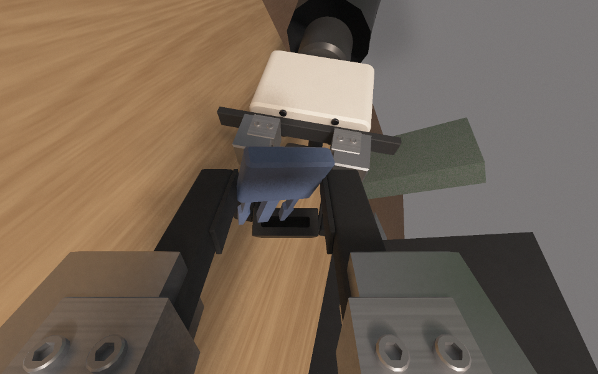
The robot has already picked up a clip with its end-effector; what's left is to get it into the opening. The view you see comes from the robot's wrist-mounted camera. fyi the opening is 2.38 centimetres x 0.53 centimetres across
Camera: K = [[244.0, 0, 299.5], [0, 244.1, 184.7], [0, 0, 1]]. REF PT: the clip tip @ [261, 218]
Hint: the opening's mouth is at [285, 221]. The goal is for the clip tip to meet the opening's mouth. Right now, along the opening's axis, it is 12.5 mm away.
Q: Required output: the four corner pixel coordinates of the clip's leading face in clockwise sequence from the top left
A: [237, 215], [283, 211], [284, 220], [238, 224]
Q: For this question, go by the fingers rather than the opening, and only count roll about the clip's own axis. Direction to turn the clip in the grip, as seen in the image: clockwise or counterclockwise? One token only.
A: clockwise
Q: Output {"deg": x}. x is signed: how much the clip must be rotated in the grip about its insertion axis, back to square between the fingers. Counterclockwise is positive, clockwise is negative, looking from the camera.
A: {"deg": -13}
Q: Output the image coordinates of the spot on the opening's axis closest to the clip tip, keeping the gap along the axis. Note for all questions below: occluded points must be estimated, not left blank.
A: [285, 219]
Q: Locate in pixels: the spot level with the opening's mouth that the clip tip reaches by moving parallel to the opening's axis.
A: [264, 220]
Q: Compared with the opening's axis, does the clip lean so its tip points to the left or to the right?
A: Left
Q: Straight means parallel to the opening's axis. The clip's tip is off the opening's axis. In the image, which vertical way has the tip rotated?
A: Down
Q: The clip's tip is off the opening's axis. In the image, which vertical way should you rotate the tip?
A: Up
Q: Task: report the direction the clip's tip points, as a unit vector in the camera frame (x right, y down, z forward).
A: [-0.31, 0.49, 0.81]
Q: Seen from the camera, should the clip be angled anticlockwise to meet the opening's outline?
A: No
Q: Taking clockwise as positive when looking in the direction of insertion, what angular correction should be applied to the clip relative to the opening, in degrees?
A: 10°
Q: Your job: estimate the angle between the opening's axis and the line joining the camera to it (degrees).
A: 5°
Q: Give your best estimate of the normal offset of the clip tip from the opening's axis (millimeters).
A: 10 mm
